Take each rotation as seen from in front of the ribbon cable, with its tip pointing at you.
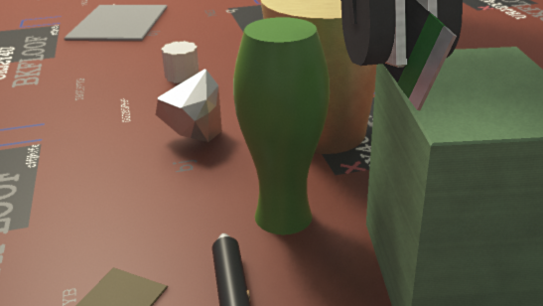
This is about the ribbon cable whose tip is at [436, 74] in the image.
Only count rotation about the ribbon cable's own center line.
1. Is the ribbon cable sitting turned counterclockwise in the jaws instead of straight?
No

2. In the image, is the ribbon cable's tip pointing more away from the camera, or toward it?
Toward
